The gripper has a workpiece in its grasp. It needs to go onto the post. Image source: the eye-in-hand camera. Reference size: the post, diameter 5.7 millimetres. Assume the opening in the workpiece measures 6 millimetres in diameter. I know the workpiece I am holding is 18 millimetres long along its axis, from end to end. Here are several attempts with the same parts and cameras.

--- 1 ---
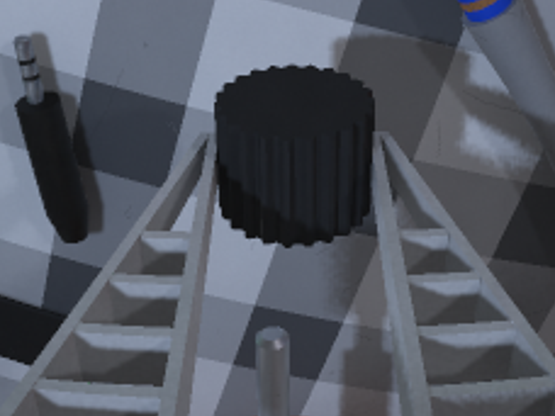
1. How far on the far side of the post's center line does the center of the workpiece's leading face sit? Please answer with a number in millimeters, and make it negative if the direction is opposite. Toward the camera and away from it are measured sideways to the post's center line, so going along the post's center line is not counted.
+1.5
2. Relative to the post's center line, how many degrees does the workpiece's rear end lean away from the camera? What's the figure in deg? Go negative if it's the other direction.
0
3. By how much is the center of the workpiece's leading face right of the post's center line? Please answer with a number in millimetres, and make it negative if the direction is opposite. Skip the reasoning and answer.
+3.9

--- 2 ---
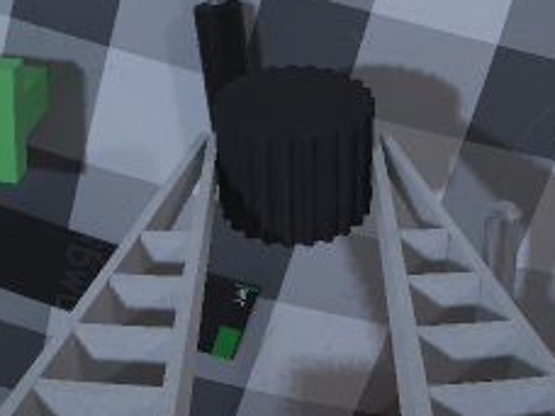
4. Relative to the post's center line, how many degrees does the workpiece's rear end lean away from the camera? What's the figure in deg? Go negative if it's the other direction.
-8
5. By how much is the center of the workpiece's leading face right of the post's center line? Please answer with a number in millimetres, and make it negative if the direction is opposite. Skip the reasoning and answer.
-31.9

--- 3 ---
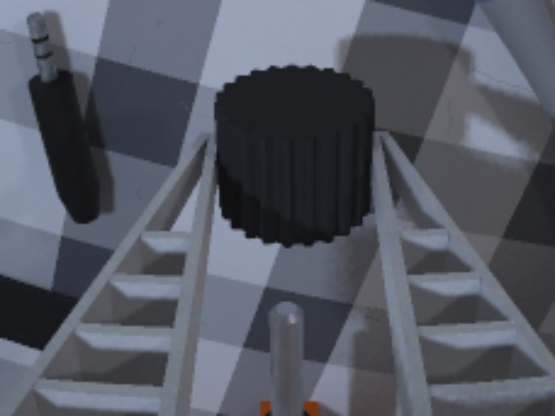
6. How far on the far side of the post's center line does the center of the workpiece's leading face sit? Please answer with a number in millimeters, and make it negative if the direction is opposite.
-0.9
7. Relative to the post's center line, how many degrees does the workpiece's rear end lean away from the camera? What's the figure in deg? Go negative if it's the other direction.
0
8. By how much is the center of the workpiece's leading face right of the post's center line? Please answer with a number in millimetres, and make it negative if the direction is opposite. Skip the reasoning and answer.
+1.5

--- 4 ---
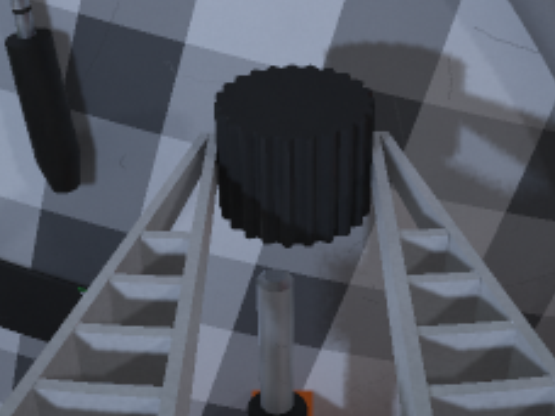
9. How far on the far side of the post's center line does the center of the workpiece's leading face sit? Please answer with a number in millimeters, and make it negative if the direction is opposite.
+4.3
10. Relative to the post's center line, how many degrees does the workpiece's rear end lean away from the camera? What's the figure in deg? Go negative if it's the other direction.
-1
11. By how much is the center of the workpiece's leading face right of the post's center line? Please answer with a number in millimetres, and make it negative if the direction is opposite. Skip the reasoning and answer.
+3.2

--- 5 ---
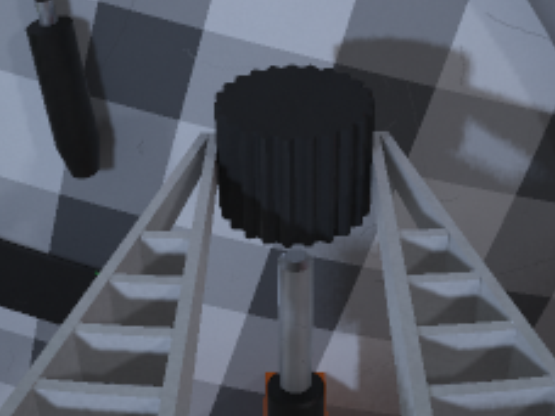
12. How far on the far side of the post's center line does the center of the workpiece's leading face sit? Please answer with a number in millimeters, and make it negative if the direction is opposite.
0.0
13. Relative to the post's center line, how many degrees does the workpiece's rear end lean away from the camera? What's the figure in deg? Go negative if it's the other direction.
0
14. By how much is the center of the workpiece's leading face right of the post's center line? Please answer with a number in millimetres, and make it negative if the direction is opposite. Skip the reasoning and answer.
0.0

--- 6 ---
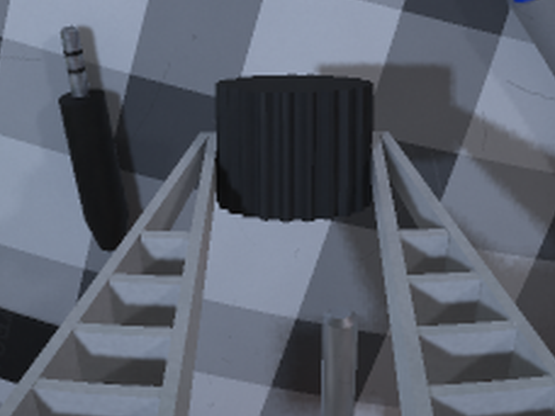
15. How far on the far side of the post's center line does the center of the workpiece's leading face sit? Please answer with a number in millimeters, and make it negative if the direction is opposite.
-1.7
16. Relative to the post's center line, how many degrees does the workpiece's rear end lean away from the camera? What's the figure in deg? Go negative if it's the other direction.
+14
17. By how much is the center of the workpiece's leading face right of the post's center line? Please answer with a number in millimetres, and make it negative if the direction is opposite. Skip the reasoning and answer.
-7.2

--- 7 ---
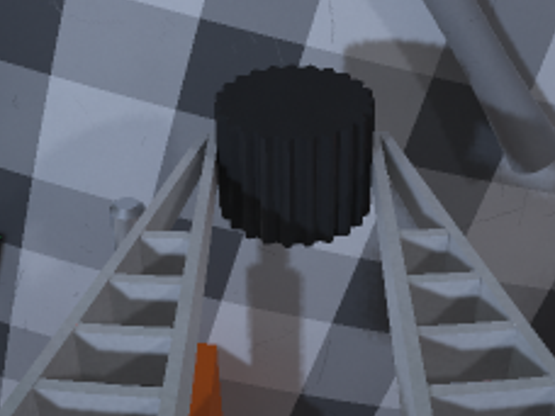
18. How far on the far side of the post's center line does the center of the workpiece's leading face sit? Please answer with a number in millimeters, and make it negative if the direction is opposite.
-3.5
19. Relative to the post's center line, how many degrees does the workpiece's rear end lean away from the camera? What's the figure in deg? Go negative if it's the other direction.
0
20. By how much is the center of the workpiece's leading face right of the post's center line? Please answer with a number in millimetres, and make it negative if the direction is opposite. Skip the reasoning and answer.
+25.7
